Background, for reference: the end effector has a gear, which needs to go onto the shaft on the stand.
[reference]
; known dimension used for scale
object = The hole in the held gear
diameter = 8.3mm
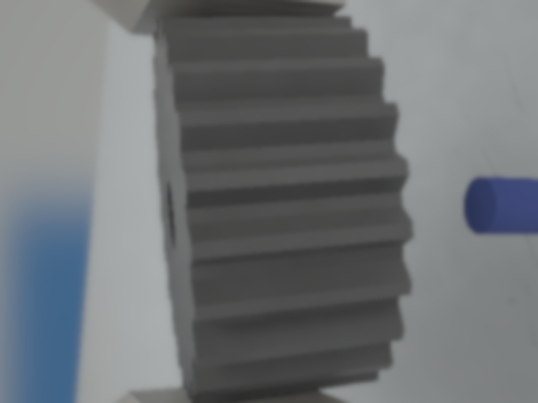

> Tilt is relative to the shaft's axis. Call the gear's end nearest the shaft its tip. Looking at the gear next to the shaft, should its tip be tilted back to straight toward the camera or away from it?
Its tip should be tilted back away from the camera.

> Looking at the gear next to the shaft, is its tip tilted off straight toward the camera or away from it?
Its tip is tilted off toward the camera.

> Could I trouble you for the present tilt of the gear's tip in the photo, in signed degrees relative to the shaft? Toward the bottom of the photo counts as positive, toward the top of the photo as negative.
-6°

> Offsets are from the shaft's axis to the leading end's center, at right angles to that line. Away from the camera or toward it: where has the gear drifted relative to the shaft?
Away from it
